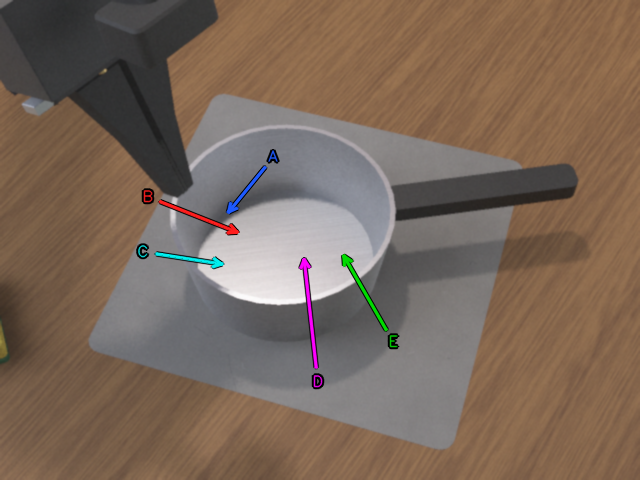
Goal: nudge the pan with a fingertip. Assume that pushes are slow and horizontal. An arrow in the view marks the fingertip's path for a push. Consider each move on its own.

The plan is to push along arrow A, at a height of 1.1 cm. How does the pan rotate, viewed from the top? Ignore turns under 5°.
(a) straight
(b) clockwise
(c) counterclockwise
c

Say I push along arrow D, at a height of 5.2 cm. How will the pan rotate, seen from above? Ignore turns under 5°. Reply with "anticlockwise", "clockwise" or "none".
none

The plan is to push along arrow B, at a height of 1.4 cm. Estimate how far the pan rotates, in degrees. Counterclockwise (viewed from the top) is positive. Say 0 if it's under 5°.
0
